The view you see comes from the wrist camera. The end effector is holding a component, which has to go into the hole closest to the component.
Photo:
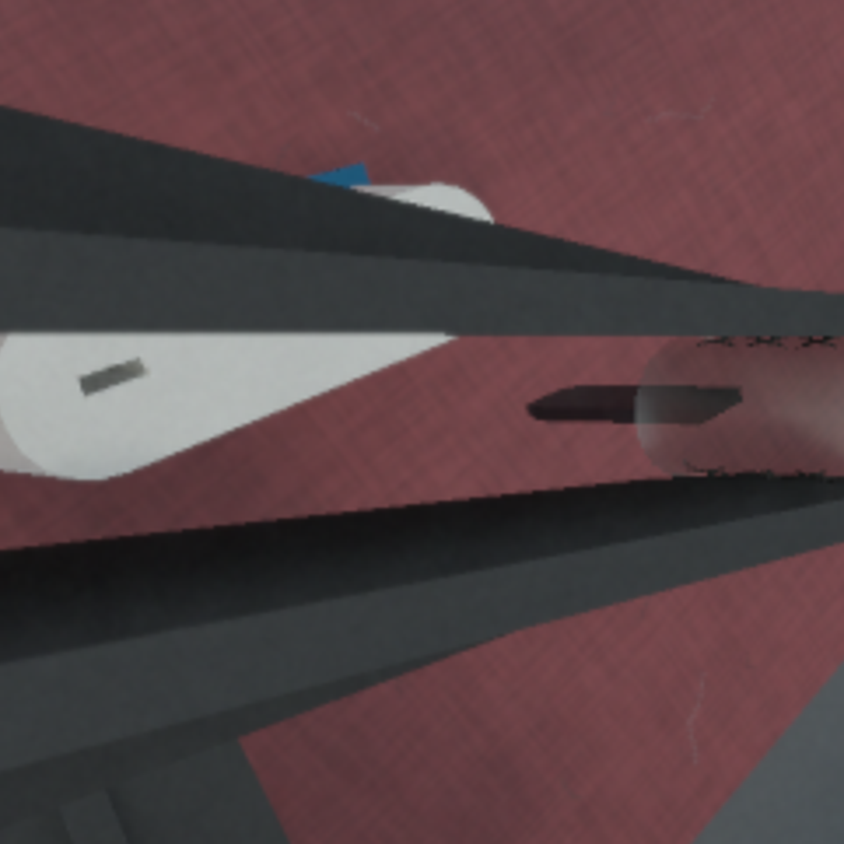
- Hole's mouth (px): (114, 376)
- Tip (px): (542, 402)
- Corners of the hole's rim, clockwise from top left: (79, 378), (141, 356), (148, 374), (86, 396)
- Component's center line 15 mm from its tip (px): (695, 405)
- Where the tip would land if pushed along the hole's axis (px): (101, 371)

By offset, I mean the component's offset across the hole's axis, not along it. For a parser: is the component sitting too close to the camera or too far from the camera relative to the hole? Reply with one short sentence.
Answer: It is too close to the camera.

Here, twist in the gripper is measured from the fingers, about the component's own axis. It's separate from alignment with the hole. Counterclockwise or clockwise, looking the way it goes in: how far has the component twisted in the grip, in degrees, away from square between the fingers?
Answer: counterclockwise, 18 degrees

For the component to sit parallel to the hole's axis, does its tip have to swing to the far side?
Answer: Yes

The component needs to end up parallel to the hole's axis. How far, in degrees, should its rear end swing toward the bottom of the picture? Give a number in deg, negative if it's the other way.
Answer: 2

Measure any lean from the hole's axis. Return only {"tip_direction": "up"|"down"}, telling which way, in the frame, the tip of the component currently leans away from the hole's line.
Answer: {"tip_direction": "down"}

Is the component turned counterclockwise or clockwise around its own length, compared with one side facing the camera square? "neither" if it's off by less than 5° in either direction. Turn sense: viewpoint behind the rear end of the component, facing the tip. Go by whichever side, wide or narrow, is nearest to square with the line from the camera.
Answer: Counterclockwise
